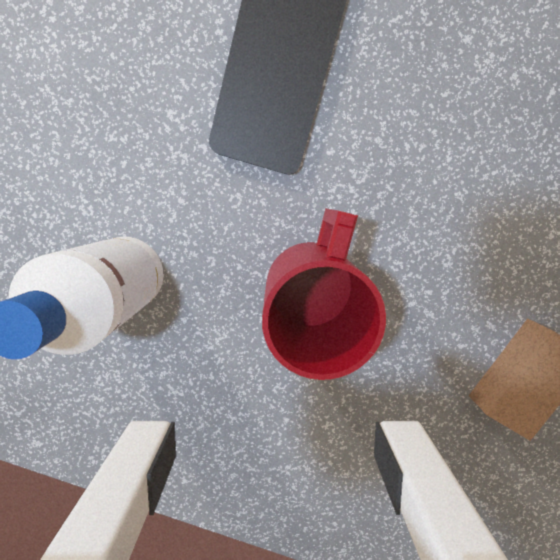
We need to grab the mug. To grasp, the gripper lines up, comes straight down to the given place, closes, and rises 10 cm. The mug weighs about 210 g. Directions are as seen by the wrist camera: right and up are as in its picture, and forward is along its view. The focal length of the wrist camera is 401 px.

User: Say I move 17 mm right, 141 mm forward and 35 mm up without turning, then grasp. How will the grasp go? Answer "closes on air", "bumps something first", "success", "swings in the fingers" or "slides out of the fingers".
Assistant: bumps something first

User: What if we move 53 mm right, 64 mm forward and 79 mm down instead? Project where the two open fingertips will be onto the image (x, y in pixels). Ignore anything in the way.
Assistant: (324, 552) and (456, 551)

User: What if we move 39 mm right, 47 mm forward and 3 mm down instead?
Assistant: (294, 401) and (438, 401)

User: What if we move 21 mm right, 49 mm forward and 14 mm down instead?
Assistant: (252, 427) and (395, 427)

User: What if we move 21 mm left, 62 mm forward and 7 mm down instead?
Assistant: (165, 400) and (298, 400)

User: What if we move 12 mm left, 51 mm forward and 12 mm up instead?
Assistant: (178, 365) and (320, 365)

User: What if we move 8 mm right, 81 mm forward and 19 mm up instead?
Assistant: (232, 339) and (352, 339)
